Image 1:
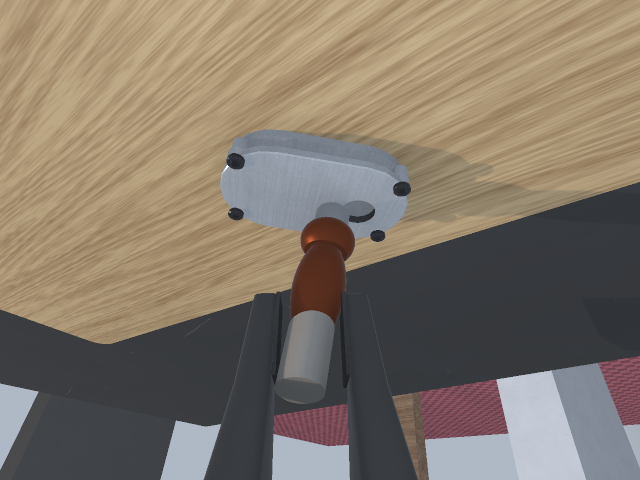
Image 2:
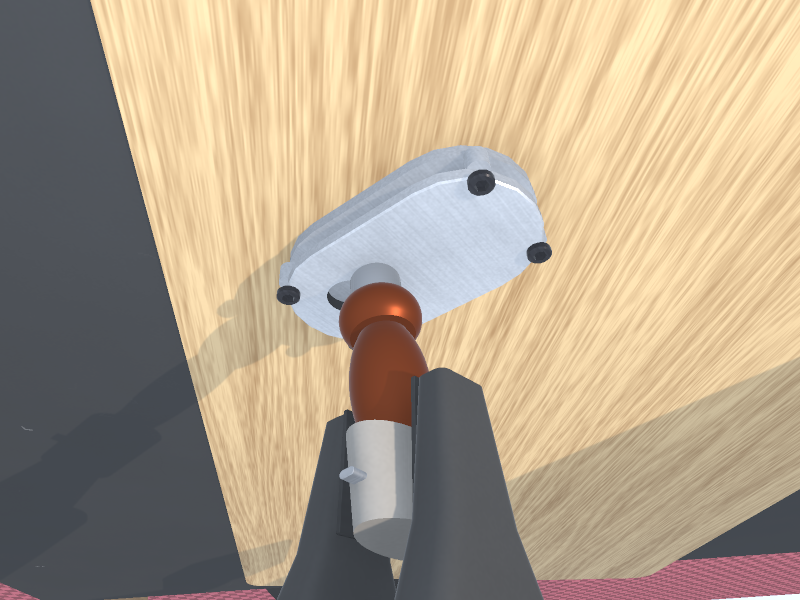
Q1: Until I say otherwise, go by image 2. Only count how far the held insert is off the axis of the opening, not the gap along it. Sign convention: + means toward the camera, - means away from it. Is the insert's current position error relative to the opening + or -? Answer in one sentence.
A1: The error is +.

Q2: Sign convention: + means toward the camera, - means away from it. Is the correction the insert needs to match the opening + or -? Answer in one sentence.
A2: The correction is -.

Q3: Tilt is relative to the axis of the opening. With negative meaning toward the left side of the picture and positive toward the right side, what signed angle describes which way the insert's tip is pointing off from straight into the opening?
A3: -4°

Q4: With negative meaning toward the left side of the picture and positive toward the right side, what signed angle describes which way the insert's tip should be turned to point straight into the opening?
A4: +4°

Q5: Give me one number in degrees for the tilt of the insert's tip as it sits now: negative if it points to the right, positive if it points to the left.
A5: +4°

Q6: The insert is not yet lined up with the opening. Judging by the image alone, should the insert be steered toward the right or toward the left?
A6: Toward the left

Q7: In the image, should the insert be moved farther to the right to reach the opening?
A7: No

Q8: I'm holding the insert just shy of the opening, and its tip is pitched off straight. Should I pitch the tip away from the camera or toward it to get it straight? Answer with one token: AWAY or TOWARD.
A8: TOWARD

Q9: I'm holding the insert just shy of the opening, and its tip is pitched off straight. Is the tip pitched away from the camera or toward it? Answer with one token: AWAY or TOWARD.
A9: AWAY
